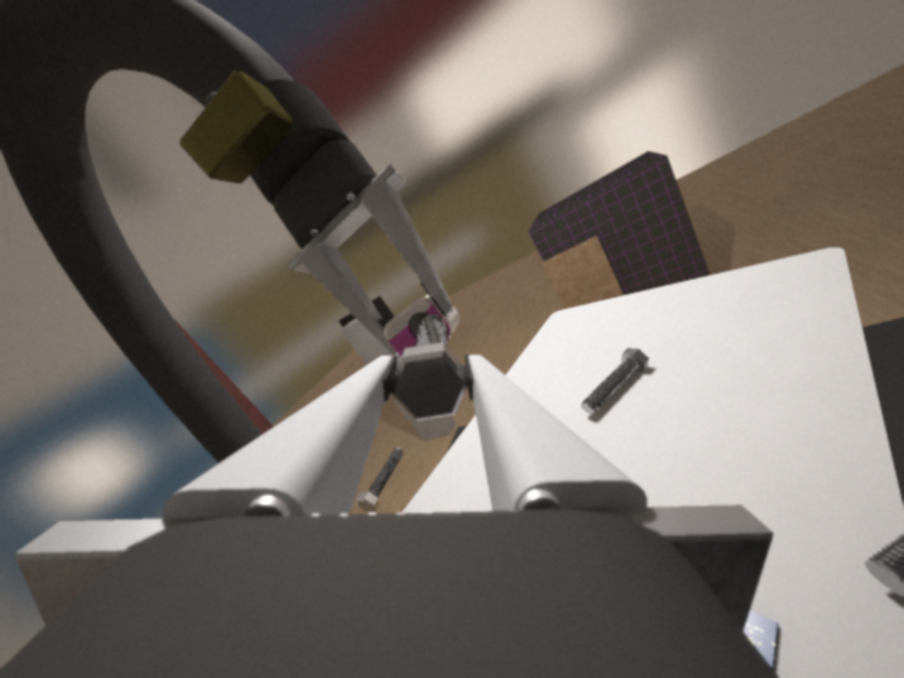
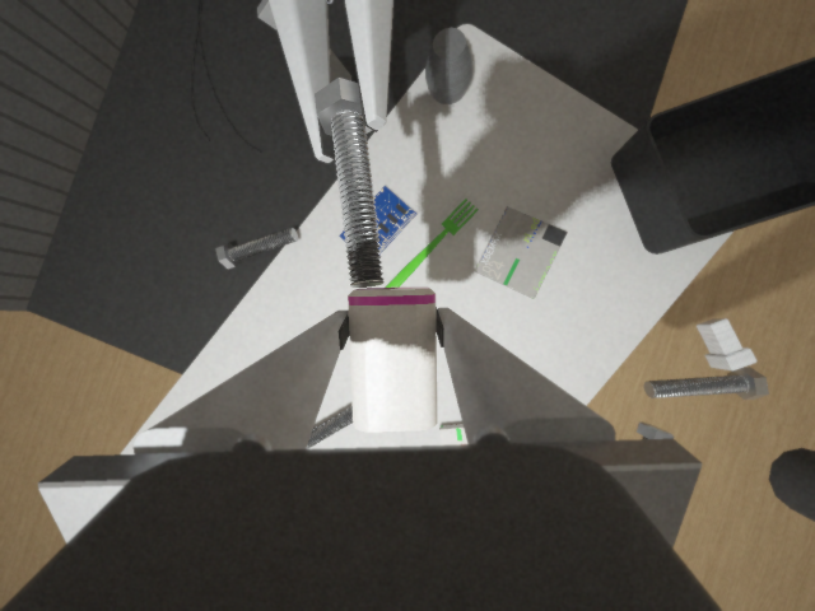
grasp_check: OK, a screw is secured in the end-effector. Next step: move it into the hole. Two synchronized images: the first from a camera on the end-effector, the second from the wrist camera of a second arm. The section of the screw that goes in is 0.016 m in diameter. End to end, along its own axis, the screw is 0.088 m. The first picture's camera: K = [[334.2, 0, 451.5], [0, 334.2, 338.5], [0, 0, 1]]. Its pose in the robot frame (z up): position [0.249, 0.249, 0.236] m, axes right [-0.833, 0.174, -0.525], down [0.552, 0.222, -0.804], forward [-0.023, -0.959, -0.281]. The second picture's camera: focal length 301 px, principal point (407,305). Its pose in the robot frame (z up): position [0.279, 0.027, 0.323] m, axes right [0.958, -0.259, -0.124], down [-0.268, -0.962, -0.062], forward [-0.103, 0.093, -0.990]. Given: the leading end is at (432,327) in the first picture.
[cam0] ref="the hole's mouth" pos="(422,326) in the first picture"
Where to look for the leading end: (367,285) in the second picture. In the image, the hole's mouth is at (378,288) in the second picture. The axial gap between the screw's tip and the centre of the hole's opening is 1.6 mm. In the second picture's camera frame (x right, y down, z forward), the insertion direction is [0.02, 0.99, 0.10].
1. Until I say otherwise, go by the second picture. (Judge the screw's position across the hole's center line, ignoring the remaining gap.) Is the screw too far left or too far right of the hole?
left
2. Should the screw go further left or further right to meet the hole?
right
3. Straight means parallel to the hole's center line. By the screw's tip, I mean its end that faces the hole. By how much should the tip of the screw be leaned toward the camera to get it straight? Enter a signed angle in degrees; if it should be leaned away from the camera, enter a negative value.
-9°
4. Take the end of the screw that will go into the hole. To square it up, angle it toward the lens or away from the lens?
Away from the lens
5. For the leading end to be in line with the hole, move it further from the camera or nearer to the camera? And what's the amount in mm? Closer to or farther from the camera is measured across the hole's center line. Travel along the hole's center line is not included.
Nearer, 5 mm
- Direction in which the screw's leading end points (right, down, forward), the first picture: [-0.04, -0.28, 0.96]
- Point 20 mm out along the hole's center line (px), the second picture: (377,242)
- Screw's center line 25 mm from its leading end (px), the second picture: (361,230)
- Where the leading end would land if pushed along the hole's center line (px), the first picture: (433,326)
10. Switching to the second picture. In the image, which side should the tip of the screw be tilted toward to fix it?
Left
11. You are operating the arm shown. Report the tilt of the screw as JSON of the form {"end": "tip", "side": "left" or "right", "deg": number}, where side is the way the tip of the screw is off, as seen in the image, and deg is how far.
{"end": "tip", "side": "right", "deg": 5}
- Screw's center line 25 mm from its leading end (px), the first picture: (432,338)
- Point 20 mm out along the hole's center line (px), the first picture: (414,333)
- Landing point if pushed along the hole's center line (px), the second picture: (367,288)
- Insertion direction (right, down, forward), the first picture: [0.13, -0.22, 0.97]
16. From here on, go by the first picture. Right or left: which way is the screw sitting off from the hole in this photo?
right
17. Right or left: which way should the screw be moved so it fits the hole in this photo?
left
